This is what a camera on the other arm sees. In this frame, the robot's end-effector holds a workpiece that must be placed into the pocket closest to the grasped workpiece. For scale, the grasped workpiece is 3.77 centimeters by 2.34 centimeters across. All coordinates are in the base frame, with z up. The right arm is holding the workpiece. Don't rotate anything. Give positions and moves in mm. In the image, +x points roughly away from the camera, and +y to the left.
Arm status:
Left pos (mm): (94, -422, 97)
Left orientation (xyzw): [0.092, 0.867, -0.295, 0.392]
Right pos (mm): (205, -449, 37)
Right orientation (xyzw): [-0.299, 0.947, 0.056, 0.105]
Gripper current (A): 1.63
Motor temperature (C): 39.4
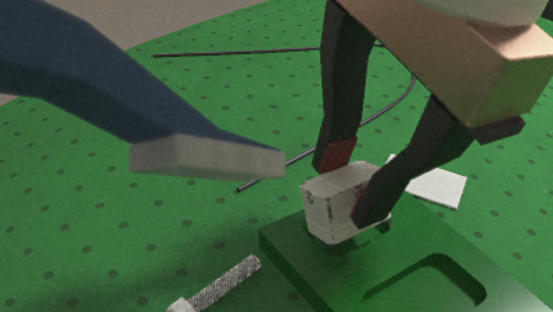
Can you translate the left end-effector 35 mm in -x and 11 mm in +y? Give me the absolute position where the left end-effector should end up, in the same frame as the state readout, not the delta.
(59, -411, 97)
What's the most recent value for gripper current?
1.63 A
